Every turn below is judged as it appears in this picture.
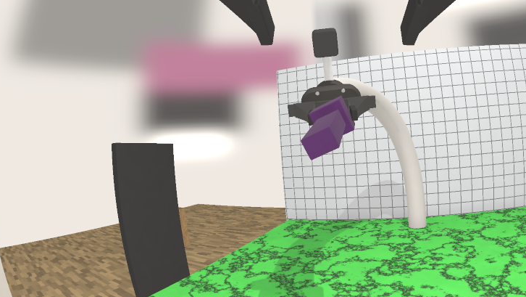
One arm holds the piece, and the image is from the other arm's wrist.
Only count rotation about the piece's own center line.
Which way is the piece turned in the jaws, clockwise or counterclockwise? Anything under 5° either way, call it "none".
counterclockwise
